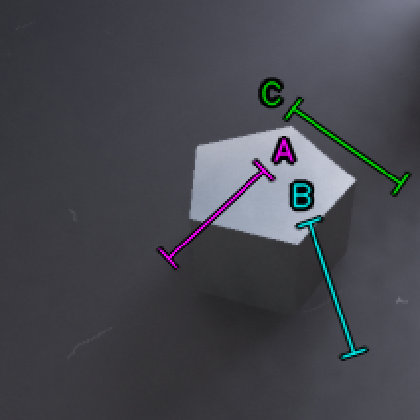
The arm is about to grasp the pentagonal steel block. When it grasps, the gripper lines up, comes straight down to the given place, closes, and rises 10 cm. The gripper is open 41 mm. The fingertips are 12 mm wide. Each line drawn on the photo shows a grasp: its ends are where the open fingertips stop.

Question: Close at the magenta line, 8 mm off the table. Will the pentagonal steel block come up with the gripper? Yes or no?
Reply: No
